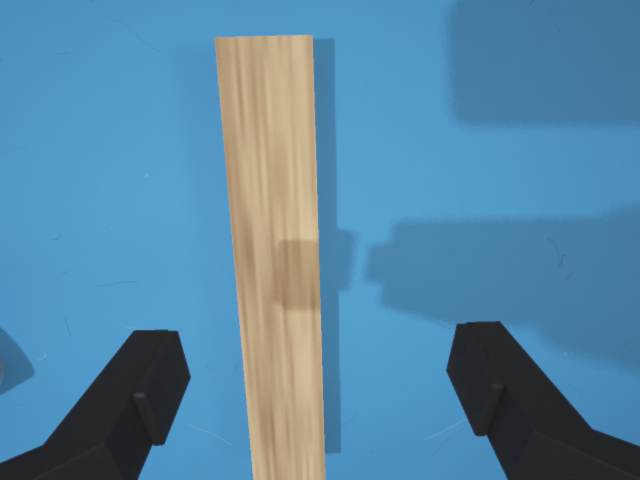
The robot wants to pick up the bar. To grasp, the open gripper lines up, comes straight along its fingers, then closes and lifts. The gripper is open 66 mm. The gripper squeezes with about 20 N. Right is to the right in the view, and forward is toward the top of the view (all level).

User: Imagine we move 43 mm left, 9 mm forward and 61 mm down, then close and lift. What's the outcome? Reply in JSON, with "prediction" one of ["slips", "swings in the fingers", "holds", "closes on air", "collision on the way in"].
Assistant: {"prediction": "collision on the way in"}
